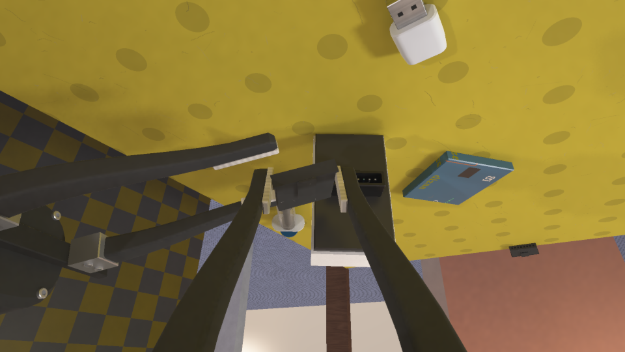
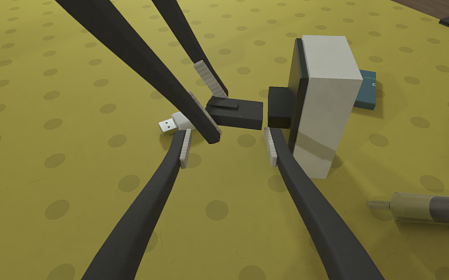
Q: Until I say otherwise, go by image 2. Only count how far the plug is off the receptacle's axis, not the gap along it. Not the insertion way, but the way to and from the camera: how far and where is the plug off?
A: 30.9 mm too close to the camera
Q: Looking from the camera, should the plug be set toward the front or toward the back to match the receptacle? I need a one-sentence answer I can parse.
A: It should be set toward the back.
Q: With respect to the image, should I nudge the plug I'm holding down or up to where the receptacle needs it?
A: up
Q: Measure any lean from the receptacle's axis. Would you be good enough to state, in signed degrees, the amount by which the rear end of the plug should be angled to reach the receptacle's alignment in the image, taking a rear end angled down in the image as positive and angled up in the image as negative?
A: +3°
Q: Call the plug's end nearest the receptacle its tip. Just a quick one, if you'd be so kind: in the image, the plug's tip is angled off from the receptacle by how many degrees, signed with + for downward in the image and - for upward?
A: +3°
